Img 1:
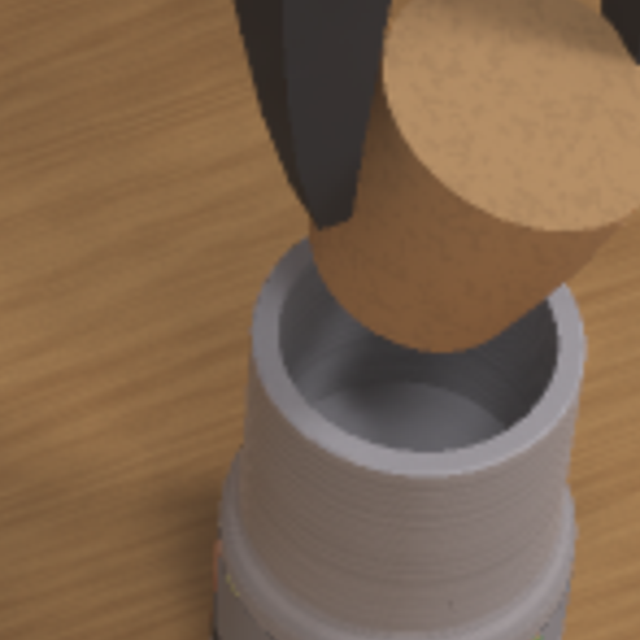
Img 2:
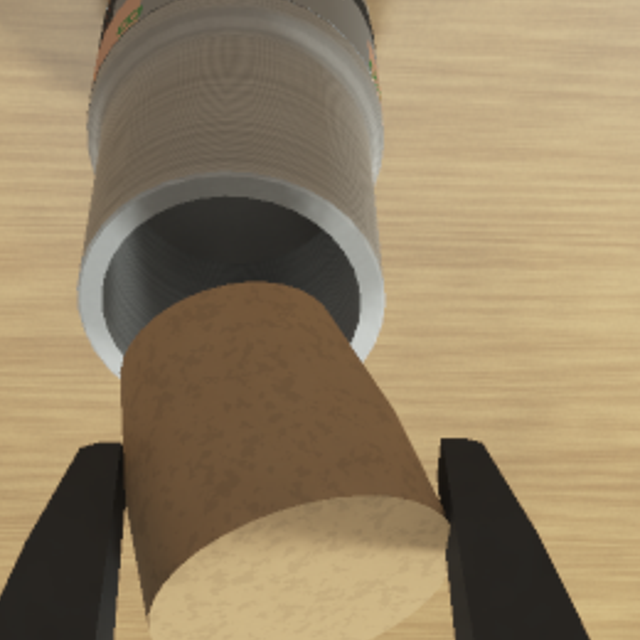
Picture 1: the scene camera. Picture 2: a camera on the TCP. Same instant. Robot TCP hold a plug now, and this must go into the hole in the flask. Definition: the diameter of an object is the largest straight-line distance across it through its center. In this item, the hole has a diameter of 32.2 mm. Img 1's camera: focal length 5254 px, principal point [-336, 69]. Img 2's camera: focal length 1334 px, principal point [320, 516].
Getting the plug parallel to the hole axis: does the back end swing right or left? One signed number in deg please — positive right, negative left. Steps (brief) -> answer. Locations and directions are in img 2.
Leading end at [229, 361]
30 mm back along its center line: [300, 575]
If it were straight, that would be at [224, 552]
The difference has a component of 77.6 px right
At about 9.73 px/mm, that's 77.6 / 9.73 = 8.0 mm
Its back end leans asin(8.0 / 30) = 15° that way, so its leading end points left
So: -15

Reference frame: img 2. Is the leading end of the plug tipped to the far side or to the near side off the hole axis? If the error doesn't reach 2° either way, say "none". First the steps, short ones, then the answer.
If it were straight, the plug would be seen about 40° from end-on
It's seen about 51° from end-on
Its back end leans 51 - 40 = 11° to the far side, so its leading end points to the near side
So: near side

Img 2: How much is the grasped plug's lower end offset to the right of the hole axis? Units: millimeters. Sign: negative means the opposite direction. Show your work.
Leading end at [229, 361], hole at [231, 307]
Gap along the axis ≈ 13.3 mm
Pushed straight in, it lands at [231, 292]
Its miss has a component of 0.8 px left
Scale that way ≈ 8.09 px/mm
Offset = 0.8 / 8.09 = 0.1 mm
So: -0.1

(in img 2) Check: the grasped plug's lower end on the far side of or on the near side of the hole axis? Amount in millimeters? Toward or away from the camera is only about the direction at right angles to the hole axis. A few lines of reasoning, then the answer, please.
Img 2: leading end at [229, 361], hole at [231, 307]
Img 1: leading end at [416, 253], hole at [418, 336]
Let g be the gap along the axis, d the offset away from img 2's camera, and s the offset to the right in img 2
s ≈ -0.1 mm
In img 2 it looks 6.2 mm out along the axis: 0.61 g + 0.79 d = 6.2
In img 1 it looks 9.3 mm out along the axis: 0.58 g - 0.7 d + 0.41 s = 9.3
Solving: g = 13.2 mm, d = -2.4 mm
So: near side, 2.4 mm

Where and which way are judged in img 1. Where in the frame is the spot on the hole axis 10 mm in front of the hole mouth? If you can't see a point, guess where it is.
[423, 285]

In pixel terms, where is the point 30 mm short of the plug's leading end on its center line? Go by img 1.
[519, 110]

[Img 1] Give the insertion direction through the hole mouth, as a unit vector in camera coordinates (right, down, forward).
[0.05, 0.62, 0.78]

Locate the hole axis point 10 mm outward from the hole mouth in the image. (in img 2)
[230, 359]

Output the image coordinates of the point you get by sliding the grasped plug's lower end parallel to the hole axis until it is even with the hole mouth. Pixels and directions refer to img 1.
[408, 321]

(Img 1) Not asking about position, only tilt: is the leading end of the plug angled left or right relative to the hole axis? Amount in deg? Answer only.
left, 18°

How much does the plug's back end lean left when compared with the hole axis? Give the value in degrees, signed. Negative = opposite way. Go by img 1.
-18
